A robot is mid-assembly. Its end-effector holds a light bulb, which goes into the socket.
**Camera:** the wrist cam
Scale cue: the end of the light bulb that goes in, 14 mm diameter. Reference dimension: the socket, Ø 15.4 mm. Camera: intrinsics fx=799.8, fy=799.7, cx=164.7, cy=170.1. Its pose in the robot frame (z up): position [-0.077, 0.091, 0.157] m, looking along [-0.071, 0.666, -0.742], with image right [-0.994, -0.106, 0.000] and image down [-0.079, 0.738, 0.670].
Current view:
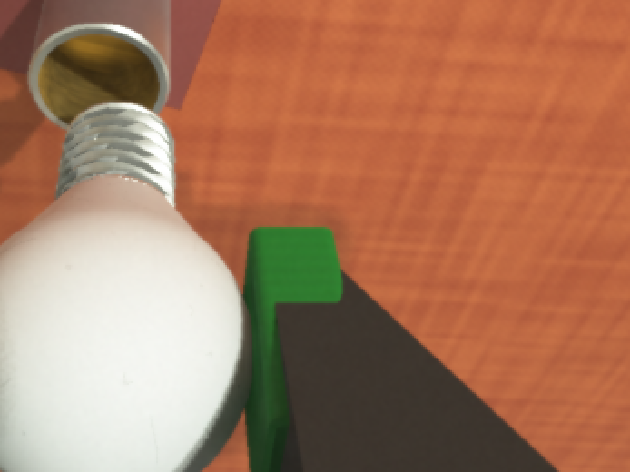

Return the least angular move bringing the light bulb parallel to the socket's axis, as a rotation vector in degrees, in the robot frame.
[0, 0, 0]
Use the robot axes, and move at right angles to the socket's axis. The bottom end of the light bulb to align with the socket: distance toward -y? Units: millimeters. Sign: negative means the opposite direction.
4
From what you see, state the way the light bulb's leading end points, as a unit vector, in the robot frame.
[0.00, 0.00, -1.00]
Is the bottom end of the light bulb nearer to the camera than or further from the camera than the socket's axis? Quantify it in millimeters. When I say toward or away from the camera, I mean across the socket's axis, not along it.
further, 4 mm
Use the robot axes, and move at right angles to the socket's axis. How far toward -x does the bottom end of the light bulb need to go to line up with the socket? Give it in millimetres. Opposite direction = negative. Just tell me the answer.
-3
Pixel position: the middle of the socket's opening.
(99, 86)
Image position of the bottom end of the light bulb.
(119, 142)
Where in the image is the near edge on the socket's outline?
(102, 34)
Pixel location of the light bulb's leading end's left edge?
(65, 137)
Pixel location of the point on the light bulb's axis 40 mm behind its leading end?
(99, 436)
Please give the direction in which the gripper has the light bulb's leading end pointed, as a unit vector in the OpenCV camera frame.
[0.00, -0.67, 0.74]
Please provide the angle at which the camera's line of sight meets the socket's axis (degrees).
36 degrees
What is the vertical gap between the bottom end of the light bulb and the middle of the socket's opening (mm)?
6 mm
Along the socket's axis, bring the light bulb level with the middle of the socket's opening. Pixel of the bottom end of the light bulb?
(121, 112)
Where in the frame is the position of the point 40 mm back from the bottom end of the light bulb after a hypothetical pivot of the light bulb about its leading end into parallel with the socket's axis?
(99, 436)
